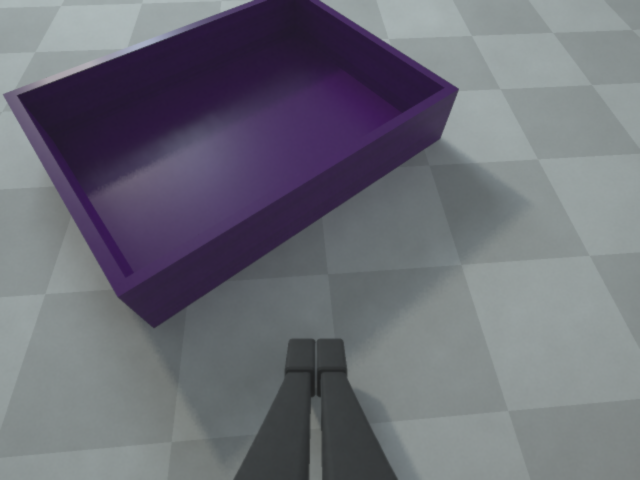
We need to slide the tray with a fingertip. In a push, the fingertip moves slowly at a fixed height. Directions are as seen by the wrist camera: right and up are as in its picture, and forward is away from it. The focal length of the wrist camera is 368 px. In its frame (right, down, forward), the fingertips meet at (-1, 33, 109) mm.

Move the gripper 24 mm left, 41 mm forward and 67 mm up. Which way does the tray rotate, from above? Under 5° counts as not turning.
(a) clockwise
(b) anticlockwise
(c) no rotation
c
